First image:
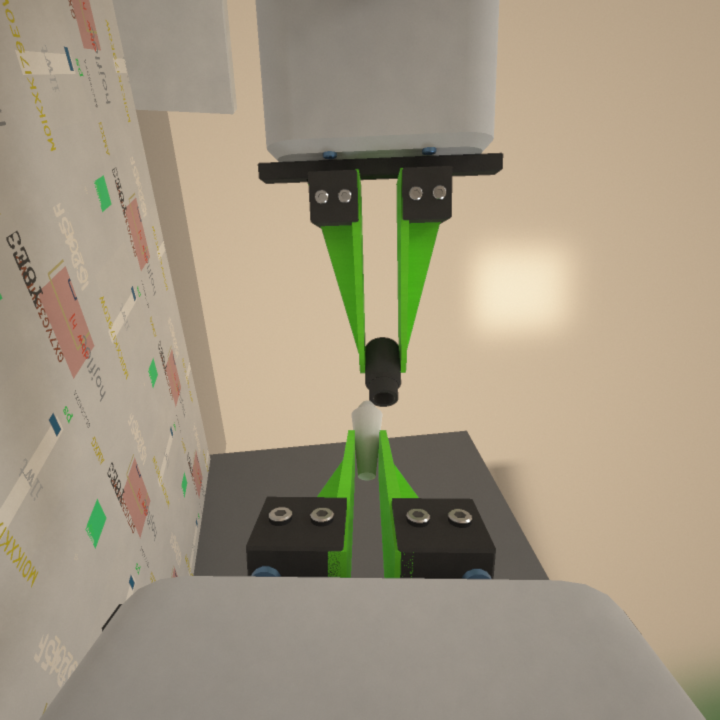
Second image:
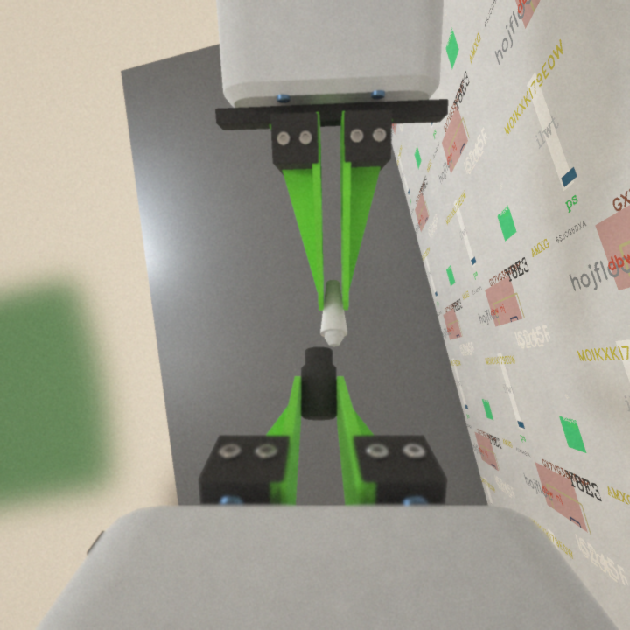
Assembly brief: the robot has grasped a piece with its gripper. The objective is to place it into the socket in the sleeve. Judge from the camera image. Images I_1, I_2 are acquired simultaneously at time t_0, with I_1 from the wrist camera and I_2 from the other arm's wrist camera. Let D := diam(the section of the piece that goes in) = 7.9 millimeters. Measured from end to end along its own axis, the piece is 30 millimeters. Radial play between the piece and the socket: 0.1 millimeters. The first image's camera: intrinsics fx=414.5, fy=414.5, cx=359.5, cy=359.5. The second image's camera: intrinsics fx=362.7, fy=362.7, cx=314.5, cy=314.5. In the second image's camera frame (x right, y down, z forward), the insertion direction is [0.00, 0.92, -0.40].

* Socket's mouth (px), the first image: (383, 398)
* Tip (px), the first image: (366, 403)
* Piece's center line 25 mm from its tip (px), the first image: (366, 463)
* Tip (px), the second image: (334, 345)
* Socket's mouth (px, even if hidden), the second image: (318, 351)
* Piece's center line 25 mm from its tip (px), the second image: (333, 292)
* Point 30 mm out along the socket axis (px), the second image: (318, 287)
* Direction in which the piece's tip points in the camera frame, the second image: [0.00, 0.92, -0.40]
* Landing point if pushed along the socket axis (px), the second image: (334, 350)
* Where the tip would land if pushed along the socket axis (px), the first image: (366, 398)

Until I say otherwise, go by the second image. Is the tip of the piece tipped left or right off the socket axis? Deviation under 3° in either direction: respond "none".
none
